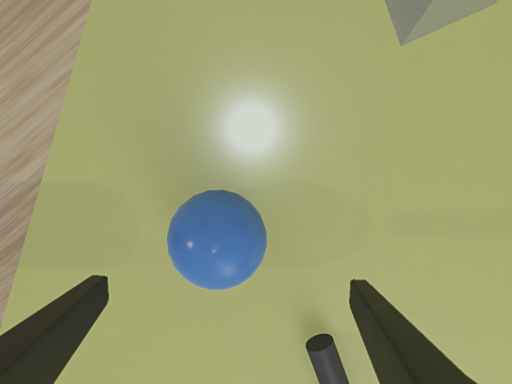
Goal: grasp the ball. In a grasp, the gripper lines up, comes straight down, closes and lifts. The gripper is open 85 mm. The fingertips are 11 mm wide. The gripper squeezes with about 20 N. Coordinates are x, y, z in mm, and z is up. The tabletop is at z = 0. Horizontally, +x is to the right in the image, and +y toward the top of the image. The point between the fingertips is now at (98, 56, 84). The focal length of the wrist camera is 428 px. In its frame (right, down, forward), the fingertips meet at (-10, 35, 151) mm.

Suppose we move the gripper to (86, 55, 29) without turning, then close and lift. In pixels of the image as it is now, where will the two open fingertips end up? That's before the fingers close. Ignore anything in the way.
(124, 242) and (302, 245)

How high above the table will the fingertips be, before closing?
29 mm

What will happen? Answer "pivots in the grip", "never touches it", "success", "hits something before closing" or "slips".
success

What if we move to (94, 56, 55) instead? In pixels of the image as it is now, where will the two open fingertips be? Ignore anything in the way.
(123, 258) and (326, 261)

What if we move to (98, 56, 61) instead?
(127, 264) and (338, 268)

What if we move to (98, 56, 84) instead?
(109, 288) and (350, 291)

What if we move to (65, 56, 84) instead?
(17, 287) and (257, 291)

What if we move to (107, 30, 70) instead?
(149, 333) and (363, 337)

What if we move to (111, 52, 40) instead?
(170, 256) and (357, 259)
